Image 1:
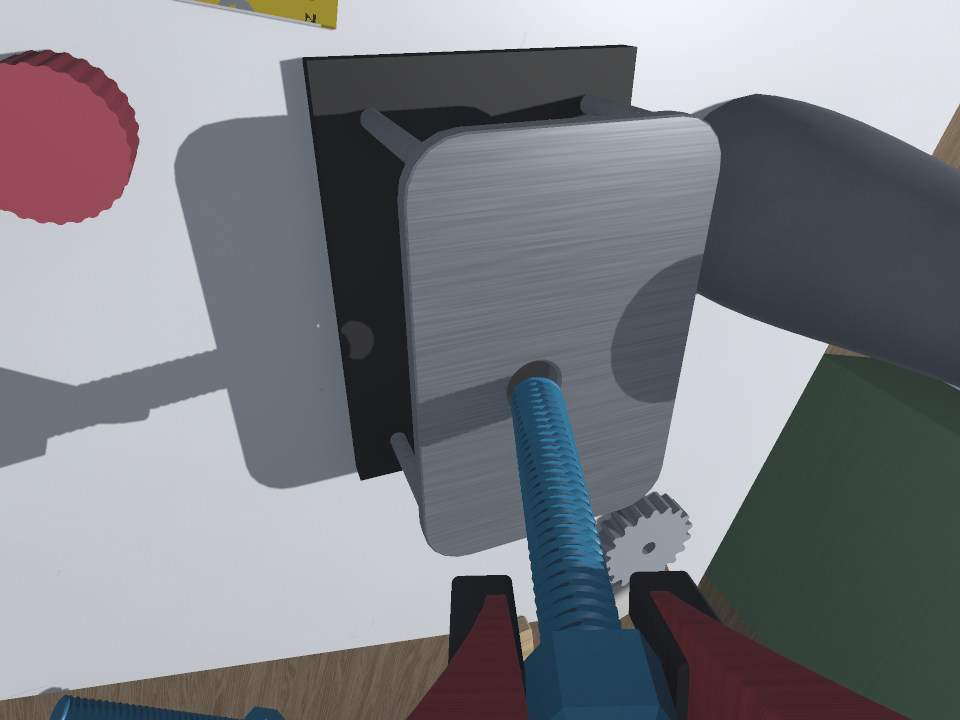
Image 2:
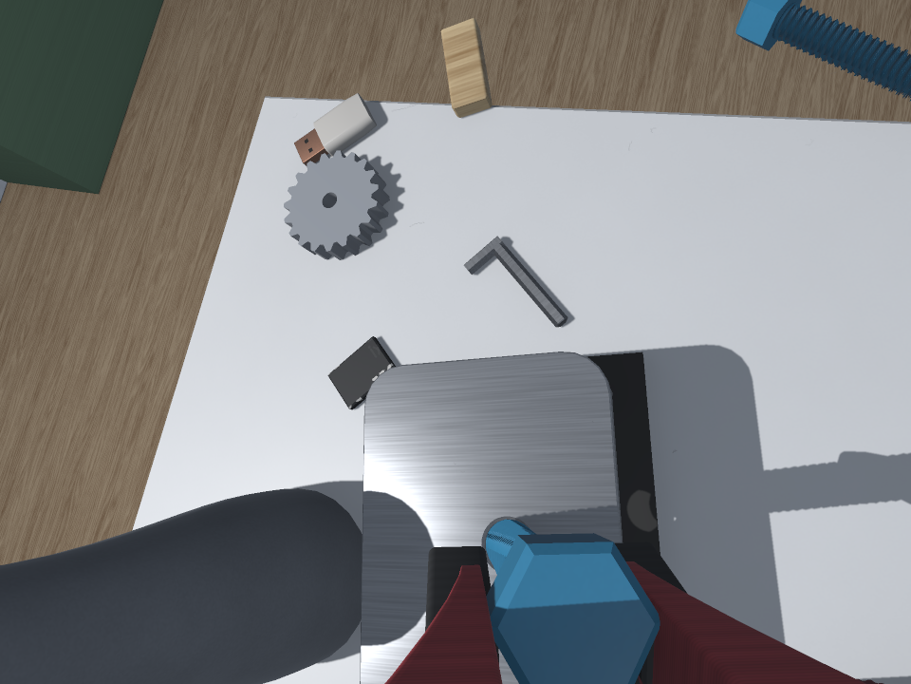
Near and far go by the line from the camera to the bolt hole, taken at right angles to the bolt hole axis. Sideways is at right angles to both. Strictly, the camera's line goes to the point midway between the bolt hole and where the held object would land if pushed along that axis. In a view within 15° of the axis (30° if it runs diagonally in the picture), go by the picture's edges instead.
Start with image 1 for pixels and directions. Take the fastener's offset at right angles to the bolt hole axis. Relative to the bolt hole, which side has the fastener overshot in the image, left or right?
Left

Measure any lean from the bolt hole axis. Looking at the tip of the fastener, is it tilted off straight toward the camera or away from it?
Away

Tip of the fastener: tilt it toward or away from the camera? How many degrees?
Toward, 13°

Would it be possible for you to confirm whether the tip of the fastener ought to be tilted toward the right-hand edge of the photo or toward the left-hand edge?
It ought to be tilted toward the left-hand edge.

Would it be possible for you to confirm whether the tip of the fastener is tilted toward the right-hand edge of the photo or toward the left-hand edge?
It is tilted toward the right-hand edge.
